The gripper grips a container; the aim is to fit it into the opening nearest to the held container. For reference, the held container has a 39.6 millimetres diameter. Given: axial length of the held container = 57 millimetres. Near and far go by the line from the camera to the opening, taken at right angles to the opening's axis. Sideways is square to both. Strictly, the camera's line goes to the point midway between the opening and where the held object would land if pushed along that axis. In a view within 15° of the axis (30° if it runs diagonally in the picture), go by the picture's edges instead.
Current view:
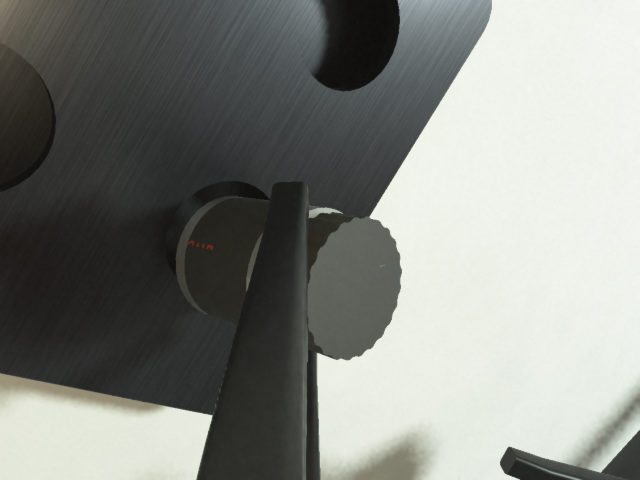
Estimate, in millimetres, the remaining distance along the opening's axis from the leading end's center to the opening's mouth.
6.8 mm

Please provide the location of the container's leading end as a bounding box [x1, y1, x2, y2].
[178, 202, 267, 308]

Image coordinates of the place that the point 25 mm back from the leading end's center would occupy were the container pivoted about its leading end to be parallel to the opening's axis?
(259, 290)

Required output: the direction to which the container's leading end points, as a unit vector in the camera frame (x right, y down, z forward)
[-0.71, -0.13, 0.69]

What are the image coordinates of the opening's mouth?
(224, 238)

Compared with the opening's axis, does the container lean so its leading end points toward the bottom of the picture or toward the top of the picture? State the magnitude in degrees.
18.4° down

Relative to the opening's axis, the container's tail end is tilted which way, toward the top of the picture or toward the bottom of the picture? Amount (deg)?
18.4° up

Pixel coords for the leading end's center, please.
(225, 255)

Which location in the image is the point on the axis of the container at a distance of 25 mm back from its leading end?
(275, 268)

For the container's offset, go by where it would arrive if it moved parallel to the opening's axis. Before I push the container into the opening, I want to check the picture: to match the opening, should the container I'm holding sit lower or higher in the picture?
higher

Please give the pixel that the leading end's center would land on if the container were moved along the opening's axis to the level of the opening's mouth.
(217, 247)

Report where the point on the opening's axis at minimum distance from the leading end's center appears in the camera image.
(233, 246)

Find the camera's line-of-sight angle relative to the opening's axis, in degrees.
33.1
